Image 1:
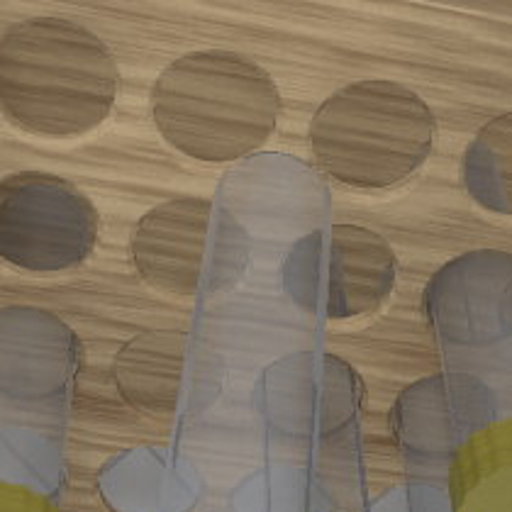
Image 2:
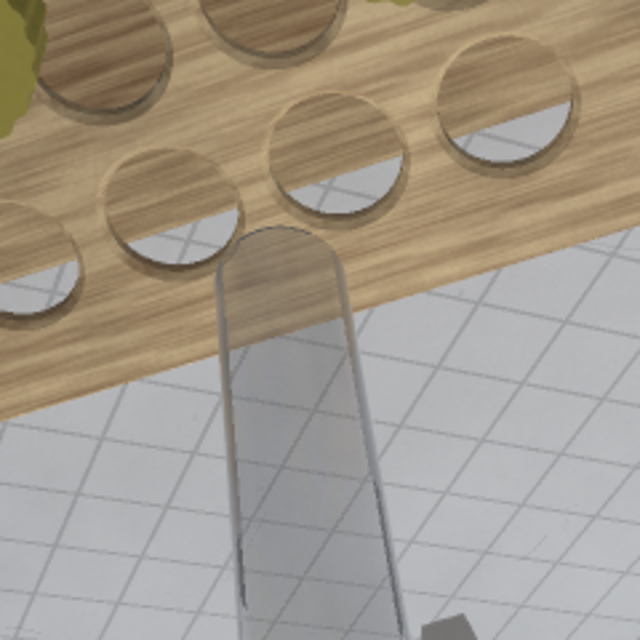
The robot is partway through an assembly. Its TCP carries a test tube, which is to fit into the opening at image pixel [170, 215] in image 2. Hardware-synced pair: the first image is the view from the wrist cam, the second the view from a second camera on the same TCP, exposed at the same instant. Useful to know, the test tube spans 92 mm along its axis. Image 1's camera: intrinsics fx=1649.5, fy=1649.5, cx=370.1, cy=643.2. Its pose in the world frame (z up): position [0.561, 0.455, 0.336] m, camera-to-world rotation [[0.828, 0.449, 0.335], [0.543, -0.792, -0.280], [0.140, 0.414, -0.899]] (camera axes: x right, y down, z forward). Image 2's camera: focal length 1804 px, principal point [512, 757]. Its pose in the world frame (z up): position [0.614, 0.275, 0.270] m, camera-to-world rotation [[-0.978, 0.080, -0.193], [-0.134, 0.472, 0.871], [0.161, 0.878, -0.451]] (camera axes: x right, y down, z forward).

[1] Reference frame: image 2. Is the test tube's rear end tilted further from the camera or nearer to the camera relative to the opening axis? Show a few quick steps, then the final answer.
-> Tip at [280, 283]
50 mm back along its center line: [311, 534]
If it were straight, that would be at [269, 548]
The difference has a component of 17.1 px nearer to the camera
At about 8.4 px/mm, that's 17.1 / 8.4 = 2.0 mm
Its rear end leans asin(2.0 / 50) = 2° that way, so its tip points further from the camera
So: nearer

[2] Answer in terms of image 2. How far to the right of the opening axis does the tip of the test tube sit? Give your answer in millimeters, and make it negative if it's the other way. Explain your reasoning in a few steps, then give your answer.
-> Tip at [280, 283], opening at [170, 215]
Gap along the axis ≈ 23.7 mm
Pushed straight in, it lands at [284, 187]
Its miss has a component of 111.0 px to the right
Scale that way ≈ 8.13 px/mm
Offset = 111.0 / 8.13 = 13.7 mm
So: +13.7

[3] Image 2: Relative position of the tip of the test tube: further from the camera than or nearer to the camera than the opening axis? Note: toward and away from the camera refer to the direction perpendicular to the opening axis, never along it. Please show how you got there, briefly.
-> Image 2: tip at [280, 283], opening at [170, 215]
Image 1: tip at [273, 203], opening at [372, 143]
Let g be the gap along the axis, d the offset away from image 2's camera, and s the offset to the right in image 2
s ≈ 13.7 mm
In image 2 it looks 5.1 mm out along the axis: 0.47 g + 0.88 d - 0.05 s = 5.1
In image 1 it looks 5.2 mm out along the axis: 0.46 g - 0.59 d - 0.67 s = 5.2
Solving: g = 23.6 mm, d = -6.0 mm
So: nearer

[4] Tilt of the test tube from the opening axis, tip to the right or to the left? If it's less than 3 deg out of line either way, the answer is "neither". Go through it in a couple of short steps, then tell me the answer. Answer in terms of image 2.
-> Tip at [280, 283]
50 mm back along its center line: [311, 534]
If it were straight, that would be at [269, 548]
The difference has a component of 39.9 px to the right
At about 10.56 px/mm, that's 39.9 / 10.56 = 3.8 mm
Its rear end leans asin(3.8 / 50) = 4° that way, so its tip points to the left
So: left
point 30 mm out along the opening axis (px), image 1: [389, 255]
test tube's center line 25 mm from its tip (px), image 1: [260, 307]
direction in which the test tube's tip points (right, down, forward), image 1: [0.01, -0.68, 0.74]
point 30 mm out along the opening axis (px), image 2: [153, 341]
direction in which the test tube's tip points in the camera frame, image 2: [-0.15, -0.67, 0.73]
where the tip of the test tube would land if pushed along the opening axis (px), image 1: [268, 117]

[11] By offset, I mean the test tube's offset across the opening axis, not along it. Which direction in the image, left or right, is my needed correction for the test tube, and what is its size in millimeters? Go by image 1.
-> Right, 13.9 mm

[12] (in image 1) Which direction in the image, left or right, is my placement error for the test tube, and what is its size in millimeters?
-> Left, 13.9 mm
